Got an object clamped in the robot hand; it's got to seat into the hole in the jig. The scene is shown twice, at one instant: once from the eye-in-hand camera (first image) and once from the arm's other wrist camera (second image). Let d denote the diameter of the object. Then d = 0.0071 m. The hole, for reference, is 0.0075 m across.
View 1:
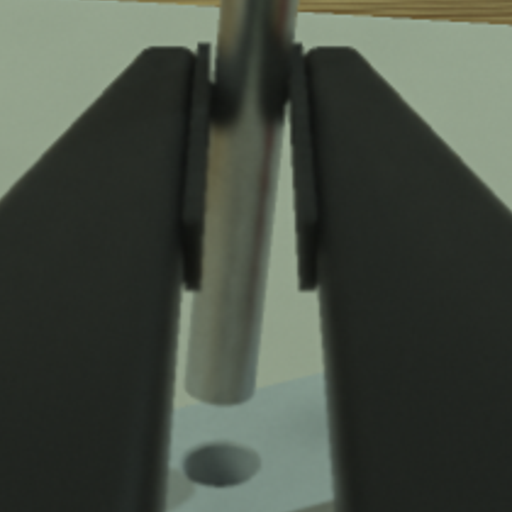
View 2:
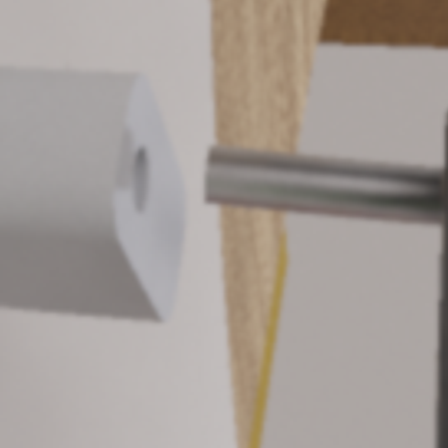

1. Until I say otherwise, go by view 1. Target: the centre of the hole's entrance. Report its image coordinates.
(220,463)

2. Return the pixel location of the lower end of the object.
(219,387)

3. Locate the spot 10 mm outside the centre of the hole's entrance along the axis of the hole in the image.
(219,376)

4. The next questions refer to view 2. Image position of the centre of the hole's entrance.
(141,179)

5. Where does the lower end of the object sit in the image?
(208,174)

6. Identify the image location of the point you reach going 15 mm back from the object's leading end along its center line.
(334,187)

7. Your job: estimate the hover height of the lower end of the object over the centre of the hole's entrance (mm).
8 mm

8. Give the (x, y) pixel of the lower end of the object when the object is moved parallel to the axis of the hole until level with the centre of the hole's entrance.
(144,170)

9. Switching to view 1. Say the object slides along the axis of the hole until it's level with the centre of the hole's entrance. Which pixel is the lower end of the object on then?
(220,453)

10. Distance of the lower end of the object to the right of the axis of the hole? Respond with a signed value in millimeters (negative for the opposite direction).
0

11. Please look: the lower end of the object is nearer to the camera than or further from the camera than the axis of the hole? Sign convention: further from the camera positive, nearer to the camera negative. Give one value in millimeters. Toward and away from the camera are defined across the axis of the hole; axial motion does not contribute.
+2

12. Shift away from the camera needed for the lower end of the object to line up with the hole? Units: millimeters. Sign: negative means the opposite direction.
-2

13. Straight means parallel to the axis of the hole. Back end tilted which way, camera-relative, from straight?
Away from the camera.

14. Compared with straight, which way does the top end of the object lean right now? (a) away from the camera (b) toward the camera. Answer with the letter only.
a

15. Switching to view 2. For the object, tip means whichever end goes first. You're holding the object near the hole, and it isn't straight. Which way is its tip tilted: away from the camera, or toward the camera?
toward

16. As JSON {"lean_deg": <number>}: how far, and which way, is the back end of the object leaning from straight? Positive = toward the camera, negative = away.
{"lean_deg": -5.1}
